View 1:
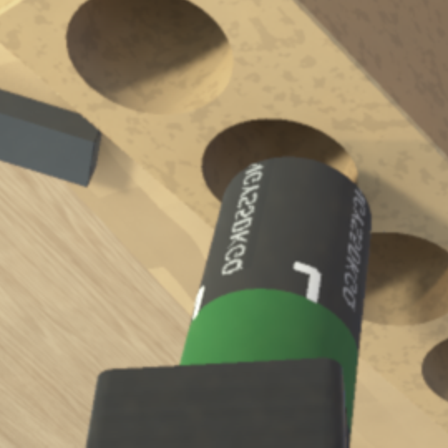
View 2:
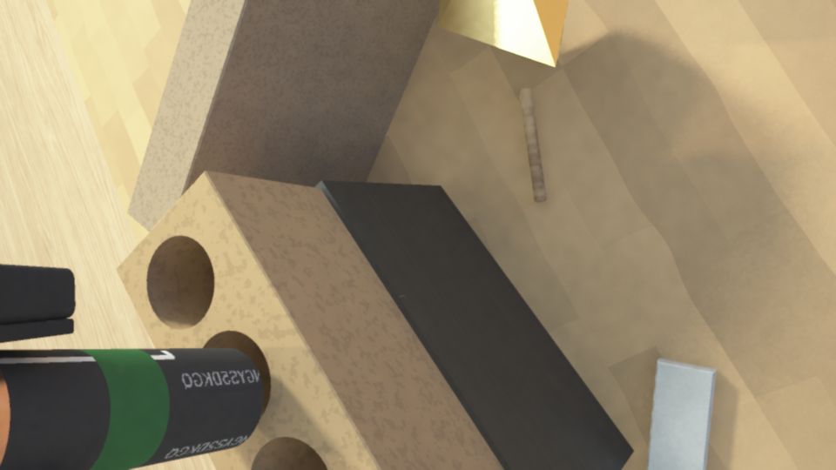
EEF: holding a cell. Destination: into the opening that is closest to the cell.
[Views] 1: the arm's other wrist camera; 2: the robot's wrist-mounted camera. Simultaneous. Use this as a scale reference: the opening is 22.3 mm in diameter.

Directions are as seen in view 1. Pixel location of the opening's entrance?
(279, 175)
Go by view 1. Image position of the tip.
(296, 214)
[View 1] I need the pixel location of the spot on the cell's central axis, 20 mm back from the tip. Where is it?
(277, 322)
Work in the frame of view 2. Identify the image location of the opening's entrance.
(231, 380)
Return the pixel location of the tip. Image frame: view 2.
(226, 397)
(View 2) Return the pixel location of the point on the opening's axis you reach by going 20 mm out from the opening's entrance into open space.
(158, 399)
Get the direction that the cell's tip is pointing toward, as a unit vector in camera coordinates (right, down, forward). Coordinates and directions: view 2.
[0.45, 0.16, 0.88]
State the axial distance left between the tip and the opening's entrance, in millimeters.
4.8 mm
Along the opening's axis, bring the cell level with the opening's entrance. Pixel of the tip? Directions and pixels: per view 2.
(241, 393)
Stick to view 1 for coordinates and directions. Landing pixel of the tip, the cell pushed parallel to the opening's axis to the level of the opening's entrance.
(300, 188)
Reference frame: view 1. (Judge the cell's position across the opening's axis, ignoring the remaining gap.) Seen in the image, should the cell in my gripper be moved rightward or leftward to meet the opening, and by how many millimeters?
Leftward, 3.3 mm
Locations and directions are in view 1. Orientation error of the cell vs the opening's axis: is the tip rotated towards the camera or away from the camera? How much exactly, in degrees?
away, 7 deg
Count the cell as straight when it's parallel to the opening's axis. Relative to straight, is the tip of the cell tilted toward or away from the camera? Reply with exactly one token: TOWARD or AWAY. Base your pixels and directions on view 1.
AWAY
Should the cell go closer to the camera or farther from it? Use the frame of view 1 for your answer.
Closer
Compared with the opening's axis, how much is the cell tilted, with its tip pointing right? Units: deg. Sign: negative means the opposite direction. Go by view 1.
1
